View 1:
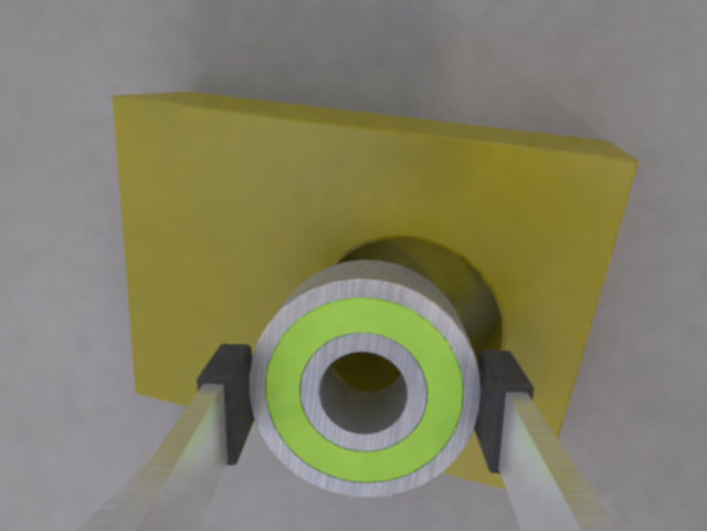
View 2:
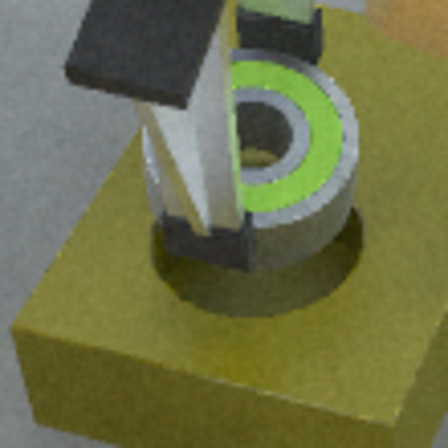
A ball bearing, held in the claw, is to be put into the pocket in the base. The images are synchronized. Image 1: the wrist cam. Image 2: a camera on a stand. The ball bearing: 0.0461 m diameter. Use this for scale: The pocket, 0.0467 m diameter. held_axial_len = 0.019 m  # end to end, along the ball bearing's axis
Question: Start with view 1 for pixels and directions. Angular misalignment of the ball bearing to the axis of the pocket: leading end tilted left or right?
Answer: Left
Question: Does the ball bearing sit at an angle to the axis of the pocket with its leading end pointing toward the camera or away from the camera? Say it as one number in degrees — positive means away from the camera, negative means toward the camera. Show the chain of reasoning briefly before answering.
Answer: If it were straight, the ball bearing would be seen about 33° from end-on
It's seen about 22° from end-on
Its rear end leans 33 - 22 = 11° toward the camera, so its leading end points away from the camera
Answer: 11
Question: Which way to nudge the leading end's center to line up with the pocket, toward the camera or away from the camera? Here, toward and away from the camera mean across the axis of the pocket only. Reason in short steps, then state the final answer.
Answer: View 1: leading end at (367, 357), pocket at (403, 330)
View 2: leading end at (251, 182), pocket at (258, 236)
Let g be the gap along the axis, d the offset away from view 1's camera, and s the offset to the right in view 1
s ≈ -5.4 mm
In view 1 it looks 8.8 mm out along the axis: 0.48 g + 0.88 d + 0.04 s = 8.8
In view 2 it looks 12.1 mm out along the axis: 0.69 g + 0.48 d - 0.54 s = 12.1
Solving: g = 10.0 mm, d = 4.8 mm
Answer: Toward
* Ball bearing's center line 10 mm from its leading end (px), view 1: (365, 374)
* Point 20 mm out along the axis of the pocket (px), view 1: (387, 373)
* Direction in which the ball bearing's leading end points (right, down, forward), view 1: [0.07, -0.20, 0.98]
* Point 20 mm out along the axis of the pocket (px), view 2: (250, 173)
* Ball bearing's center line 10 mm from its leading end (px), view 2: (251, 158)
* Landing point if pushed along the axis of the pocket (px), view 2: (255, 213)
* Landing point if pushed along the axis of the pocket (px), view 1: (376, 337)
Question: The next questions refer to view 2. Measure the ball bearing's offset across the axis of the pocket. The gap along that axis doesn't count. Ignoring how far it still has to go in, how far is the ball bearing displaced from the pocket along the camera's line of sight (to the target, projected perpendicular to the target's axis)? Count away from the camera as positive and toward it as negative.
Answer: +7.3 mm
